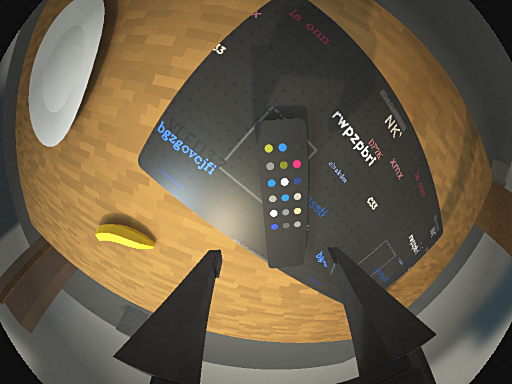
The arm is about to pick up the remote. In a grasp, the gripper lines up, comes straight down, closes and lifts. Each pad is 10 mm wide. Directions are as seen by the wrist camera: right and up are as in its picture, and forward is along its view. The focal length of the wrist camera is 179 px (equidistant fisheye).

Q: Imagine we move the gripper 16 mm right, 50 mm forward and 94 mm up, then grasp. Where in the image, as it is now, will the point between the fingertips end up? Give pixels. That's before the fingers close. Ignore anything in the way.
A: (286, 128)

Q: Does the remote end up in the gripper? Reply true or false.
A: true
